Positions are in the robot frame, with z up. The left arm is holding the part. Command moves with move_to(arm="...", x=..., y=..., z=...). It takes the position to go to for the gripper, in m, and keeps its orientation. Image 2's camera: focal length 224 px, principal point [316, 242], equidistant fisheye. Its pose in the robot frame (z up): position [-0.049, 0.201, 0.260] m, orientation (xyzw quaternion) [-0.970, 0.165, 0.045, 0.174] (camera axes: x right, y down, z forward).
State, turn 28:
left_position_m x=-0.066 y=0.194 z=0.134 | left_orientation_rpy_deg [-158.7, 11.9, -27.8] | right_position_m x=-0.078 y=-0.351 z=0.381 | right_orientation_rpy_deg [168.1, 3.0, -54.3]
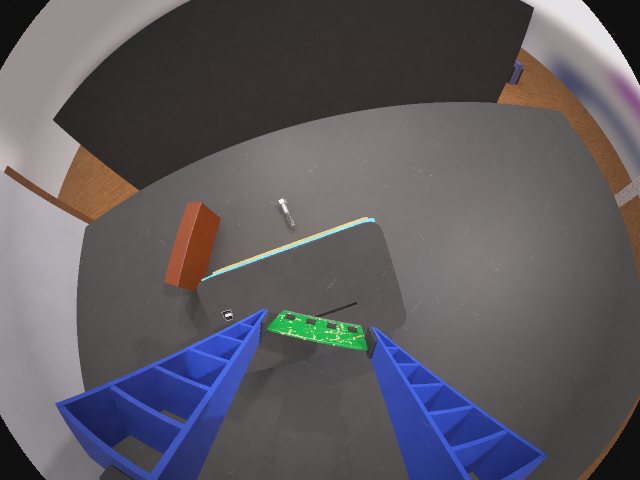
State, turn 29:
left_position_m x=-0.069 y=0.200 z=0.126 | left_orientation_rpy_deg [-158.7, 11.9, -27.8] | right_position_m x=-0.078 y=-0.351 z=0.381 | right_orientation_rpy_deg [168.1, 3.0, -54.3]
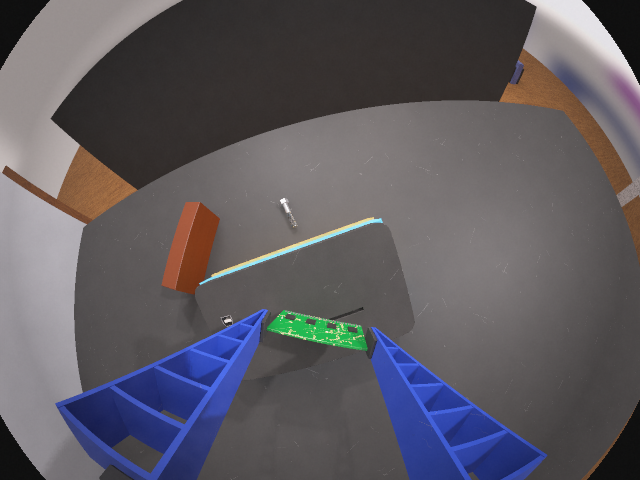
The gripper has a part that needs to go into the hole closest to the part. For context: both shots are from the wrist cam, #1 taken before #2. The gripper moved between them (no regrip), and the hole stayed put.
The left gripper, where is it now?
x=-0.069 y=0.200 z=0.126

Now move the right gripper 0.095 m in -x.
move_to(arm="right", x=-0.173, y=-0.351, z=0.381)
